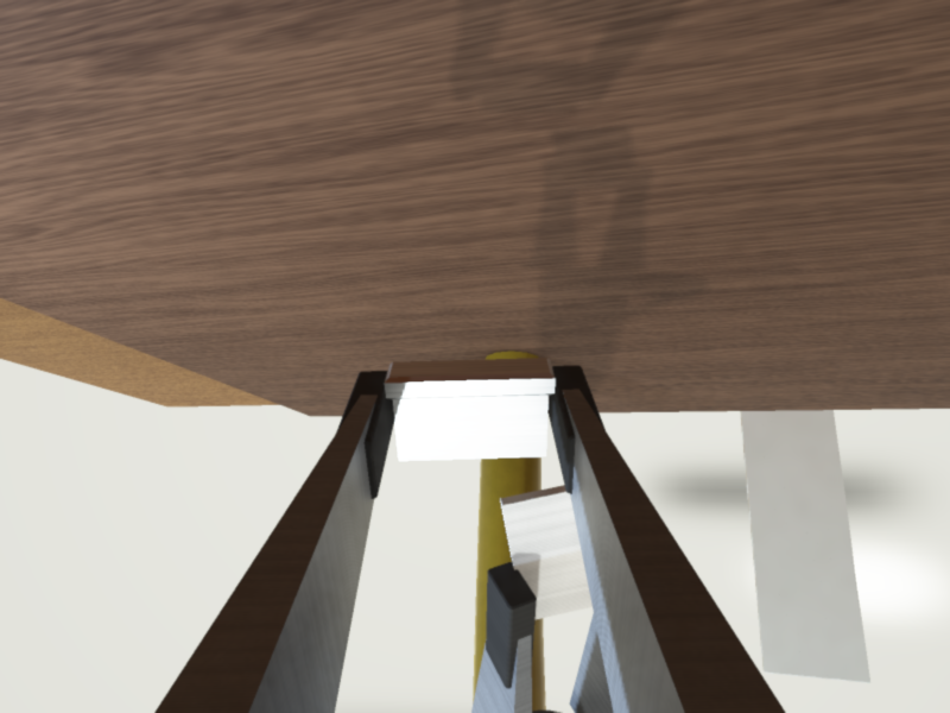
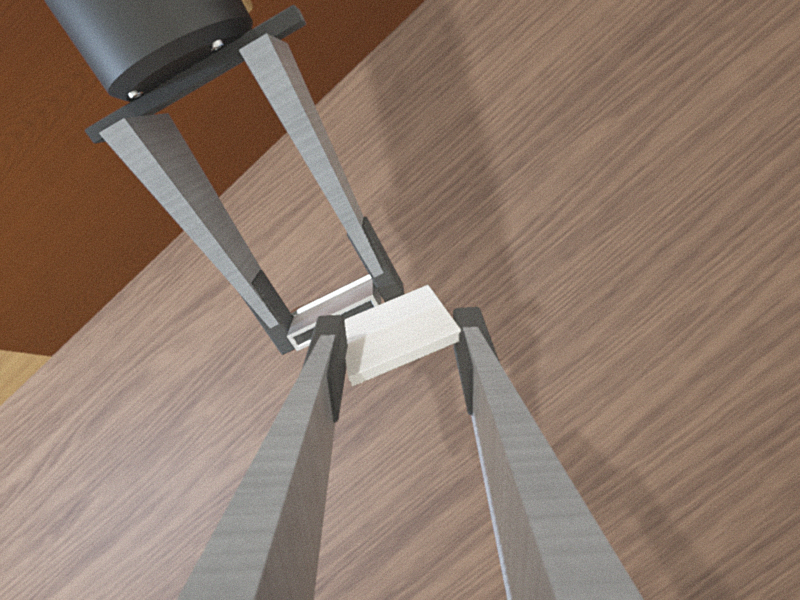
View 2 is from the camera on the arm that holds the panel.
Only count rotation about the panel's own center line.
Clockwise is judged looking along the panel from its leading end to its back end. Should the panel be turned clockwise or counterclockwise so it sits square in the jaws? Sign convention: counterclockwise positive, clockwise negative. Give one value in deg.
17.6

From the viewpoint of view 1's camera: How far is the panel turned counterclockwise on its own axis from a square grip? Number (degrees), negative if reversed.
-17.6

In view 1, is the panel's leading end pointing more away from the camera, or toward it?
Toward
